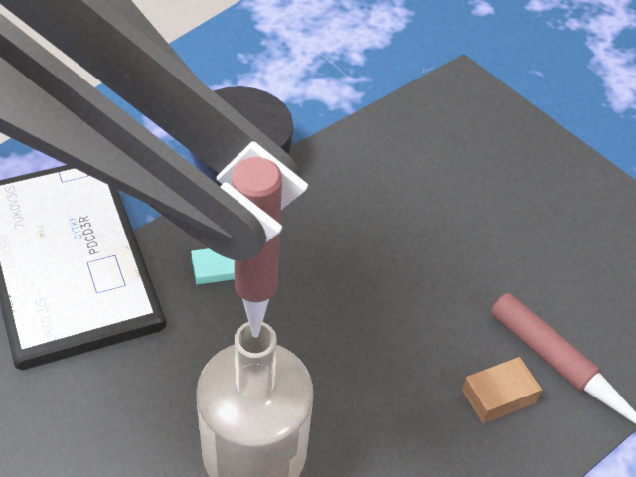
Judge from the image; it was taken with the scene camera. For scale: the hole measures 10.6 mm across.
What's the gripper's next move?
It's lined up and straight, so slide it straight in.
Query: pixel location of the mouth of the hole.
[255, 338]
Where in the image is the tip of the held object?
[255, 334]
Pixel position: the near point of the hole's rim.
[255, 353]
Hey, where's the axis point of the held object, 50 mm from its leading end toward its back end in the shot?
[256, 244]
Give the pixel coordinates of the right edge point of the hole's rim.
[272, 338]
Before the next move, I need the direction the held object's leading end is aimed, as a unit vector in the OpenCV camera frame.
[-0.06, 0.57, 0.82]
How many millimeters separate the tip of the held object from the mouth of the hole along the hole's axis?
2.4 mm
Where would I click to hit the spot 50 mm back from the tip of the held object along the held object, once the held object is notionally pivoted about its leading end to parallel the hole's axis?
[256, 244]
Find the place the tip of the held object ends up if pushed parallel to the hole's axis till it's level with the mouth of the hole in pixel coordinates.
[255, 338]
